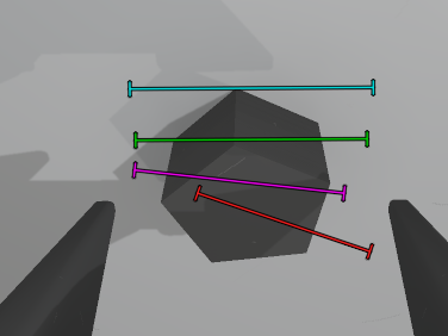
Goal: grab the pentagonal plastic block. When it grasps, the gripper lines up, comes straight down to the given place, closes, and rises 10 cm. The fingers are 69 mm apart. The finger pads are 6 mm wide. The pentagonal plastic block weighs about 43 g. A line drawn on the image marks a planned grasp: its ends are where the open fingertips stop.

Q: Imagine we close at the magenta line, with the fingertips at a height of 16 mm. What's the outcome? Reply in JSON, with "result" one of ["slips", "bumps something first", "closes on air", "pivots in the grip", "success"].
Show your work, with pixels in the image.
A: Open fingertips: (134, 170) and (344, 193)
Way in: clear.
The fingers overlap it by 13 mm from their tips.
Width at the pads: 47 mm
Once gripped, the pads press on it head-on.
Weight: about 43 g
Center of mass: (248, 178), 4 mm horizontally from the middle of where it's gripped
The pads can hold that.
Answer: {"result": "success"}
